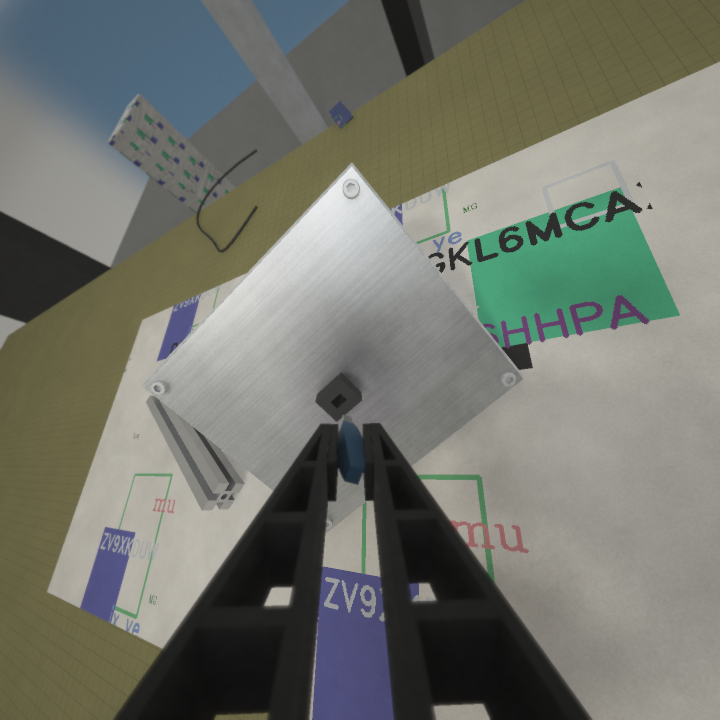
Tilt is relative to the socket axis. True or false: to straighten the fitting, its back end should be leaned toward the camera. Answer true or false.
false
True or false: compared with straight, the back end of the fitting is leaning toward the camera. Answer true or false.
true
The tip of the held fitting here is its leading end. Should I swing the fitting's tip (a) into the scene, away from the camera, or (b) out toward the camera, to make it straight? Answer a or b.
b
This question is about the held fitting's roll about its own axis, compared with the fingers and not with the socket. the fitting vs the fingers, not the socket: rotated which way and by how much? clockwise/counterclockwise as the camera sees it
clockwise, 19.9°
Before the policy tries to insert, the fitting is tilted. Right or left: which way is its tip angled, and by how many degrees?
Left, 4.5 degrees
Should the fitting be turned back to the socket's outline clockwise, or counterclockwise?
clockwise
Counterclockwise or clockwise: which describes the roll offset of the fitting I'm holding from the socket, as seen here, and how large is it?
Counterclockwise, 26.8°.
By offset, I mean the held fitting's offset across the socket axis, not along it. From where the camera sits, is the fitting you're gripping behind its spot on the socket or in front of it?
Behind
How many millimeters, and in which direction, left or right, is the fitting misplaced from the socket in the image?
3 mm, right
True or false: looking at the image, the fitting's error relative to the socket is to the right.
True
